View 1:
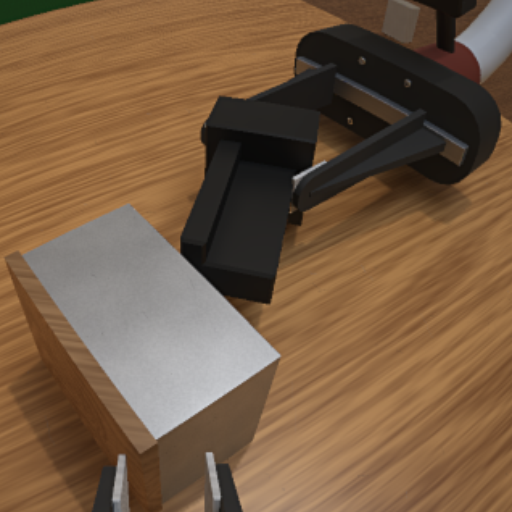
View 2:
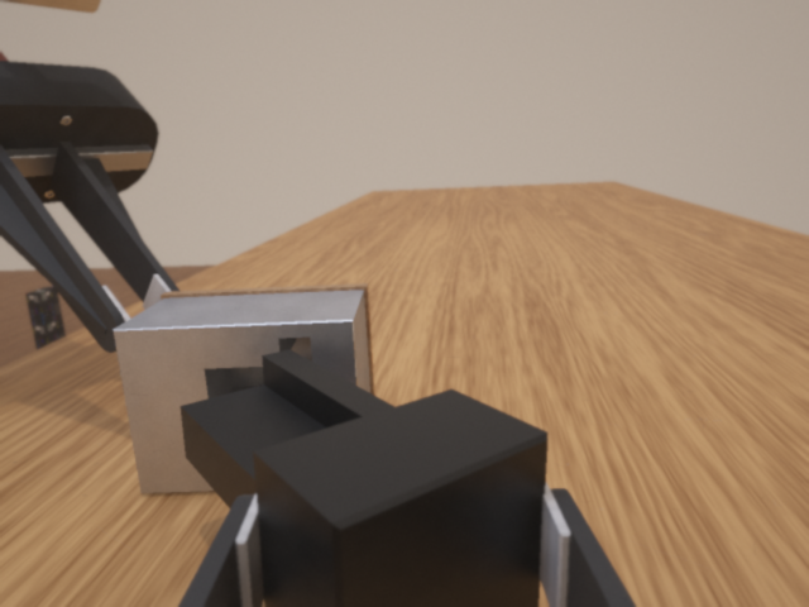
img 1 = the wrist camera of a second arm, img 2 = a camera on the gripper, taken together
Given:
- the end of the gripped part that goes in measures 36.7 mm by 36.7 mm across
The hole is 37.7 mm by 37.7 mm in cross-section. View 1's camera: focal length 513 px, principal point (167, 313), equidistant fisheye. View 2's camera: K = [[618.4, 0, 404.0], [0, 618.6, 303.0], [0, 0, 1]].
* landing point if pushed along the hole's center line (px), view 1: (186, 305)
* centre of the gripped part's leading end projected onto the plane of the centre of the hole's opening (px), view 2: (254, 391)
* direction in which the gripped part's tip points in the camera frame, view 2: [-0.61, -0.19, 0.77]
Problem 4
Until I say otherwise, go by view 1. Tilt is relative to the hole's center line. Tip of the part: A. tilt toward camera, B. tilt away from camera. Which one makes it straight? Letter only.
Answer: B
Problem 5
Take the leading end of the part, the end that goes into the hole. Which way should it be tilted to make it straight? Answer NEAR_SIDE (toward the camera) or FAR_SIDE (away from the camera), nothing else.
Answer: FAR_SIDE
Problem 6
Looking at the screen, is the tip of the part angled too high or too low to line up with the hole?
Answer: Too low
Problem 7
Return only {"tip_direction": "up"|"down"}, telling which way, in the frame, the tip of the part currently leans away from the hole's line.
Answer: {"tip_direction": "down"}
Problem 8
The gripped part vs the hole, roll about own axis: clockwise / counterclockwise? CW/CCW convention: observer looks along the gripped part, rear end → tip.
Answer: clockwise
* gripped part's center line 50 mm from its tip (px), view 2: (317, 479)
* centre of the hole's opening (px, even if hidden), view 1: (182, 301)
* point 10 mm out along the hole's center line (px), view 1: (203, 289)
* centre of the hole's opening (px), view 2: (260, 390)
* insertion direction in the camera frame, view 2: [0.02, -0.25, 0.97]
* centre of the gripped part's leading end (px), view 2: (239, 414)
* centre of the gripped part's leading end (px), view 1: (225, 283)
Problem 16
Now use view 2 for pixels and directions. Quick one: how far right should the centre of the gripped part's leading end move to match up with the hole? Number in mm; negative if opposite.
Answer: 2
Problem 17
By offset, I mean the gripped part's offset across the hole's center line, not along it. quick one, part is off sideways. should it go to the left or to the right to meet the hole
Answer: to the right
